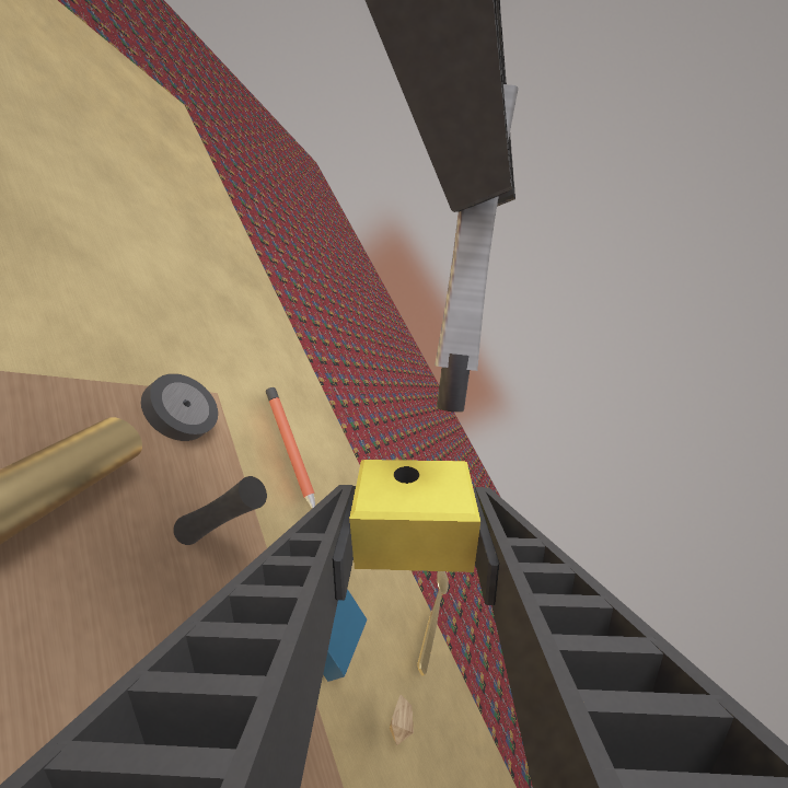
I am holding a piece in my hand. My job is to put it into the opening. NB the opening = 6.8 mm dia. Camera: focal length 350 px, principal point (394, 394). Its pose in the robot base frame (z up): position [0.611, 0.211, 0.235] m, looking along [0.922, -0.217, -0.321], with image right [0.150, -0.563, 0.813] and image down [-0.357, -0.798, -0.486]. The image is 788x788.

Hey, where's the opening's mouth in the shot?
(406, 474)
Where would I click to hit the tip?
(450, 409)
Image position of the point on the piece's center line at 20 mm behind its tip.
(462, 318)
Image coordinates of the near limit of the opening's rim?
(405, 483)
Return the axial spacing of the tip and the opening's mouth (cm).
2.17 cm
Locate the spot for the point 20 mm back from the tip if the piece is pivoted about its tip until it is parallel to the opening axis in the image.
(456, 320)
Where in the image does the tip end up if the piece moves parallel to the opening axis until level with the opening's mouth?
(444, 484)
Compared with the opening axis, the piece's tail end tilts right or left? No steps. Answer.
Right
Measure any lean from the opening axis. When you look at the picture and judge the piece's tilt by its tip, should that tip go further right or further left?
The tip should go further right.
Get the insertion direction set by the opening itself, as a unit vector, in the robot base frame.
[0.10, -0.82, -0.57]
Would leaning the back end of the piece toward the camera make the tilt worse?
No
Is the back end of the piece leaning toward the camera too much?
No
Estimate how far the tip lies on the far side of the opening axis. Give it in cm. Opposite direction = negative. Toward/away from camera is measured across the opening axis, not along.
-0.29
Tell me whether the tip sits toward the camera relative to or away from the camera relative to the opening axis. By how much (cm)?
Toward, 0.29 cm
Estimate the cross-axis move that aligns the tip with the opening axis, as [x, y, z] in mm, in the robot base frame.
[2.5, 5.9, -8.0]
